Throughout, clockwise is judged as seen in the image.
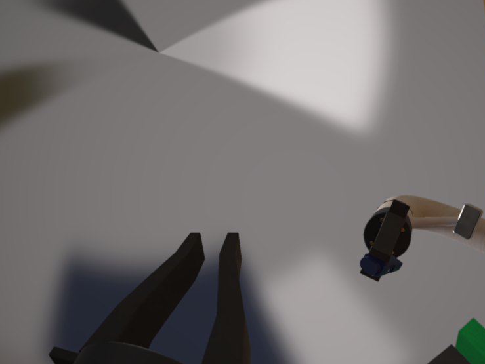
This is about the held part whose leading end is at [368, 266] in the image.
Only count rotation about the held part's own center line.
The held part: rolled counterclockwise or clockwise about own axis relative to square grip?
Clockwise
